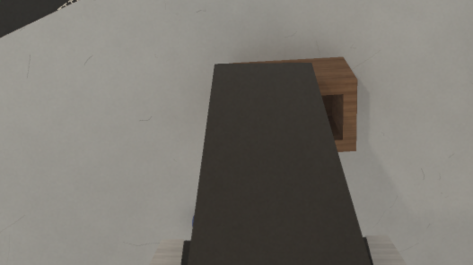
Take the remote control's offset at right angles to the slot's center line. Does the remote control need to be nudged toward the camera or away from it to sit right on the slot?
Away from it
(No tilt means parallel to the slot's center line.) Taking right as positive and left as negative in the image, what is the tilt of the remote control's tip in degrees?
3°
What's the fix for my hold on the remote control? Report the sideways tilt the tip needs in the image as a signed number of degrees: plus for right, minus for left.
-3°
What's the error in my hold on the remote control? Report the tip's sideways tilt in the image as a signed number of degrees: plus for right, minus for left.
3°
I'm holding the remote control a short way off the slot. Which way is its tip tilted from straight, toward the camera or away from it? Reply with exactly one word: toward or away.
away
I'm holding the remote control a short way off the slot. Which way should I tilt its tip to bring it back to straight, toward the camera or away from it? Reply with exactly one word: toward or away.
toward
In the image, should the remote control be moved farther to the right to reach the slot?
Yes
